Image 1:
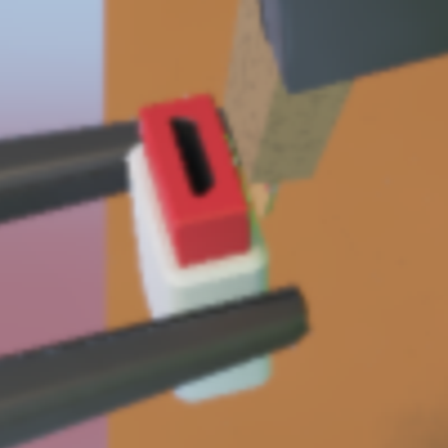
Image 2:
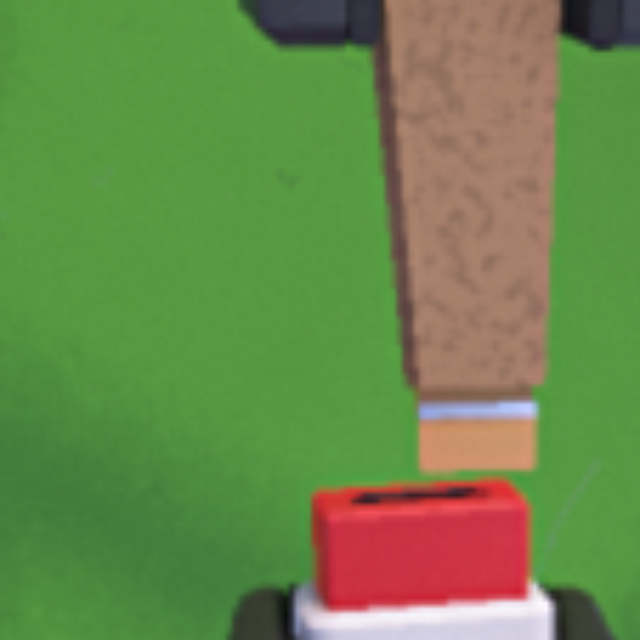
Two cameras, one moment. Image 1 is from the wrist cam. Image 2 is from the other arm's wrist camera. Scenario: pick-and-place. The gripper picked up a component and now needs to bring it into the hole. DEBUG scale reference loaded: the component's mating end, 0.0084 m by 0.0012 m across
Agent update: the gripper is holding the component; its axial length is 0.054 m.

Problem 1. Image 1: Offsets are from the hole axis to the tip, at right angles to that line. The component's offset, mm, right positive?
5.4 mm
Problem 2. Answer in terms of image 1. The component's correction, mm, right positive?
-5.4 mm
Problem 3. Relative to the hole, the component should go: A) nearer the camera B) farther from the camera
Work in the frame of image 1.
B
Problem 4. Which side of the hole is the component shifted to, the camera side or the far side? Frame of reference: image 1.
The camera side, 4.0 mm.
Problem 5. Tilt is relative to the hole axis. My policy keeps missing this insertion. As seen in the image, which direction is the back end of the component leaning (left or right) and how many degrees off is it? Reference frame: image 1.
Right, 12 degrees
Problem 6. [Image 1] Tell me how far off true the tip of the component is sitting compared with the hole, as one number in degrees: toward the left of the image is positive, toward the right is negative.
12°
